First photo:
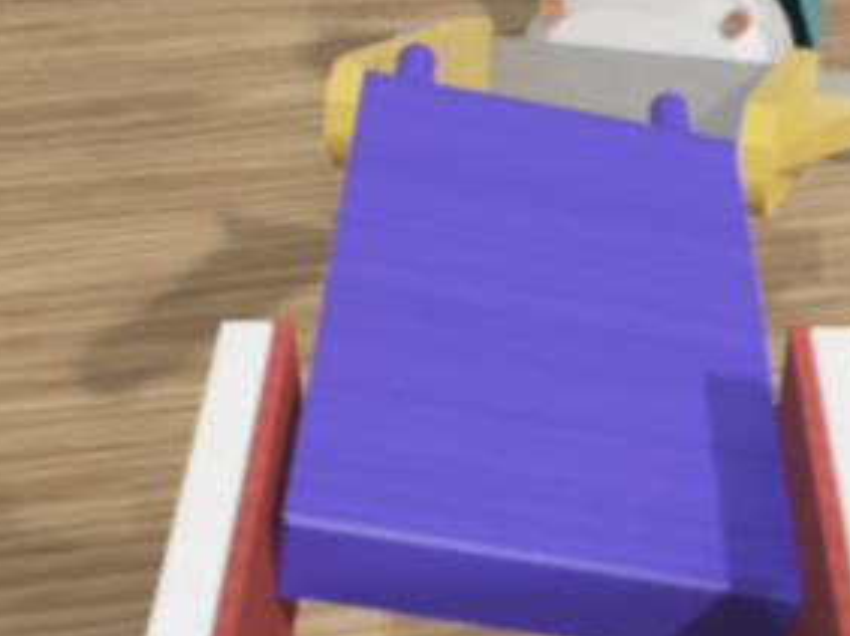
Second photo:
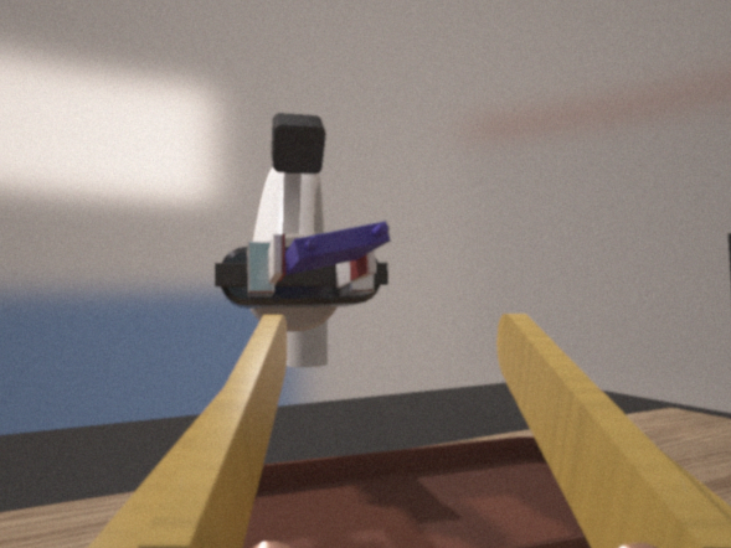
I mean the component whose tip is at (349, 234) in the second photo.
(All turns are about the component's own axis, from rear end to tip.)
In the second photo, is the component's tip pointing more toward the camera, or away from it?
Toward
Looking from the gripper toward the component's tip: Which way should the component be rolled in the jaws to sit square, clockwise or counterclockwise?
Counterclockwise
